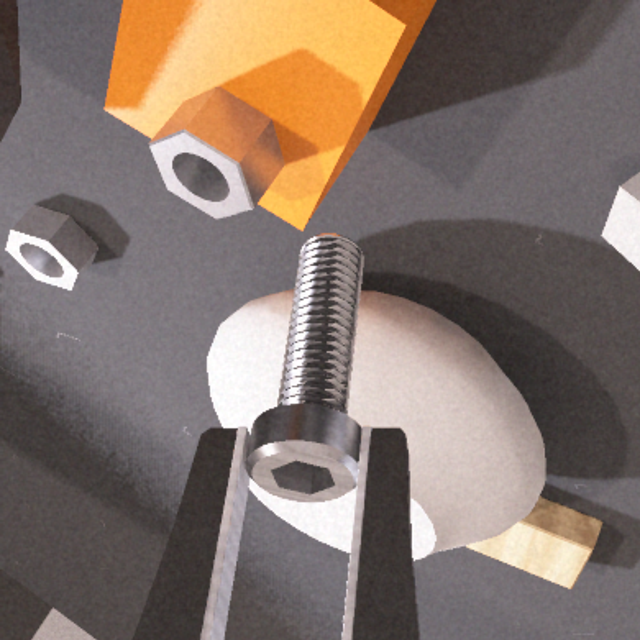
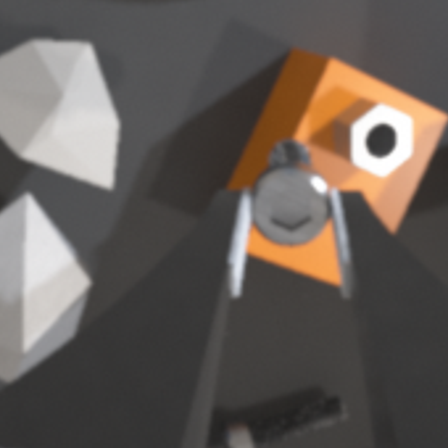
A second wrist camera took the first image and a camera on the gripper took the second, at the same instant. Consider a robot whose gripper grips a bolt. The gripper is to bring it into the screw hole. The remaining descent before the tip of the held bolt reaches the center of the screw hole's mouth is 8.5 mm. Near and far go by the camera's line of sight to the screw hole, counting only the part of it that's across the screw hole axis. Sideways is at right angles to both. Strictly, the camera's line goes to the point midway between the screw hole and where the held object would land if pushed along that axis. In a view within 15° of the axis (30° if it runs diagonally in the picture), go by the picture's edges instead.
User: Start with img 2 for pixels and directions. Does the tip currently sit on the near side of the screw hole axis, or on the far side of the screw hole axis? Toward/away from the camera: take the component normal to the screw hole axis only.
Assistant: Near side
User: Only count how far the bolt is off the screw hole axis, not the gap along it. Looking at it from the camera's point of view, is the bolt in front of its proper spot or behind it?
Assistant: front
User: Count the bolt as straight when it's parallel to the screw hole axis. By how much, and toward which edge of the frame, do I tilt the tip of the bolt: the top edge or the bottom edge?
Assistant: 10° toward the bottom edge
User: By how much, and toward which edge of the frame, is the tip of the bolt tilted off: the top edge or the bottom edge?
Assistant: 10° toward the top edge
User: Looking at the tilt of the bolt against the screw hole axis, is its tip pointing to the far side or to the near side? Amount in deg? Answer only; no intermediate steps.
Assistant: 17 degrees to the far side
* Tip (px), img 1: (332, 253)
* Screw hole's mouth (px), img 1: (200, 177)
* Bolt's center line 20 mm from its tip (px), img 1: (319, 355)
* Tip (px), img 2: (290, 158)
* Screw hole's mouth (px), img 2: (381, 140)
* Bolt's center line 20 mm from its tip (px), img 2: (290, 181)
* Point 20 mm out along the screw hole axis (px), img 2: (419, 157)
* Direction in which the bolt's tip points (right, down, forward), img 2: [0.00, -0.12, 0.99]
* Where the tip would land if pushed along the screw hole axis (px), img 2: (278, 151)
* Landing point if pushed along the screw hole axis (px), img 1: (355, 217)
